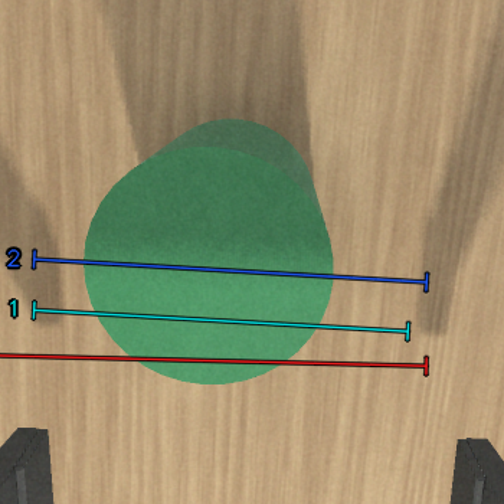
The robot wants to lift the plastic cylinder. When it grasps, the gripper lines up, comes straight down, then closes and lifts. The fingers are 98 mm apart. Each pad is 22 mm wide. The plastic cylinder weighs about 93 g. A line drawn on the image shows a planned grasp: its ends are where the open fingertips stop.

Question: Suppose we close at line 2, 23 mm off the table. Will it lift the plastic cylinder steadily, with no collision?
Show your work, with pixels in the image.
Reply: Open fingertips: (34, 259) and (426, 282)
Way in: clear.
The fingers overlap it by 38 mm from their tips.
Width at the pads: 46 mm
Once gripped, the pads press on it about 5° from head-on.
Weight: about 93 g
Center of mass: (223, 230), 14 mm horizontally from the middle of where it's gripped
The pads can hold that.
Answer: Yes.
